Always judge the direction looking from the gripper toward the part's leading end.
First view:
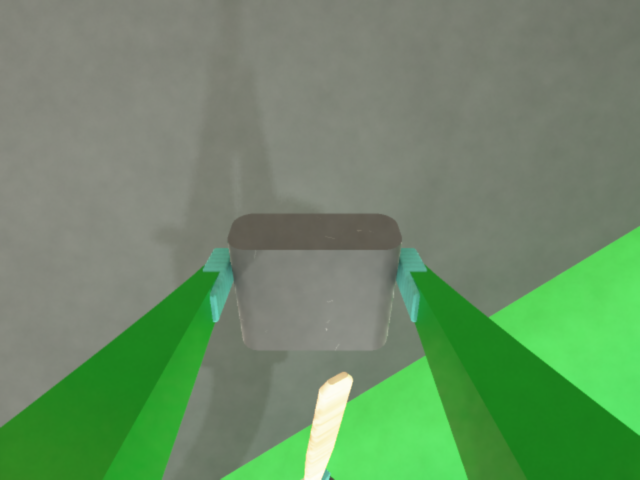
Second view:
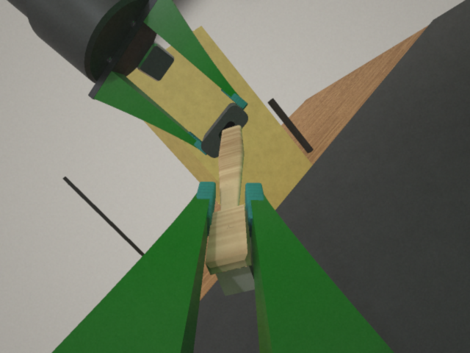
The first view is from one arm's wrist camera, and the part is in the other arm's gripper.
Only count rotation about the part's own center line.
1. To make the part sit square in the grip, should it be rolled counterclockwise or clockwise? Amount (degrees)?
clockwise, 19°
